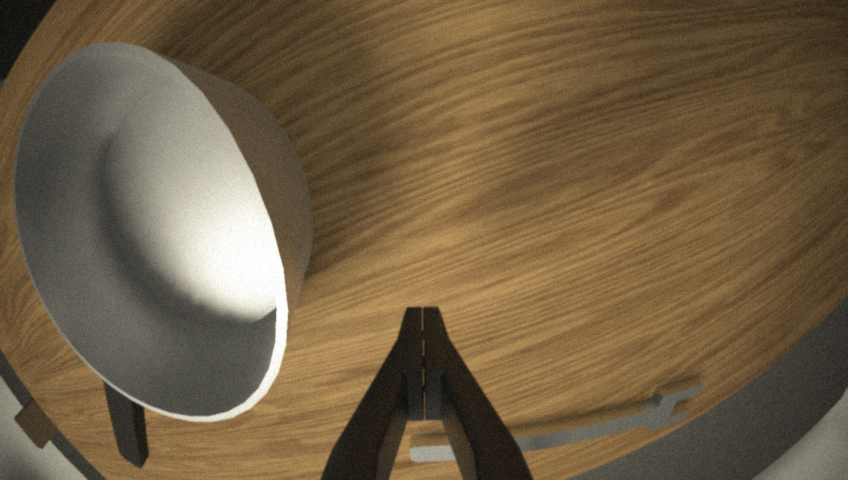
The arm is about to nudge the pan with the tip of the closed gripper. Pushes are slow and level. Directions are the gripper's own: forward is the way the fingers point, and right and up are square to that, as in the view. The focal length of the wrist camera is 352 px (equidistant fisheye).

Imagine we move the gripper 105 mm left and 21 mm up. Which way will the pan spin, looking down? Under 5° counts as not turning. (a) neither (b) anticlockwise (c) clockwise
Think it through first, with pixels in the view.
The push goes from (422, 331) to (166, 276).
In the view, it goes mostly left.
The center of mass is at (161, 238). Projected to the push's height, it's at (124, 262).
The push's line passes through the center of mass.
Pushing left, through the center of mass, slides it with almost no turn.
Answer: a
